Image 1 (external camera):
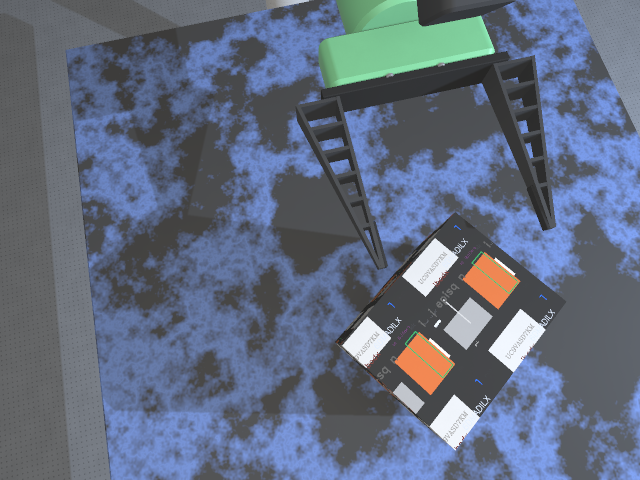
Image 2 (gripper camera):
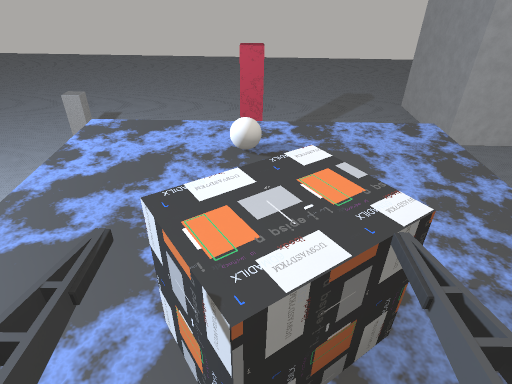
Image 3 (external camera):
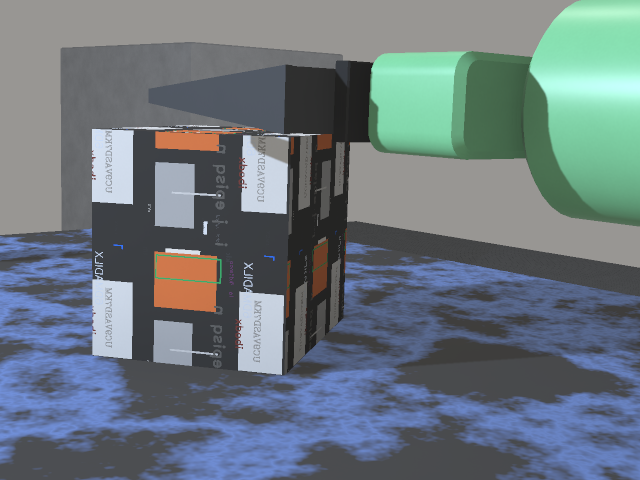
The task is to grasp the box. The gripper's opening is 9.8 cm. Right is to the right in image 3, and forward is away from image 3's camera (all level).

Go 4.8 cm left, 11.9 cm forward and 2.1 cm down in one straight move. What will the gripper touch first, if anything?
The box
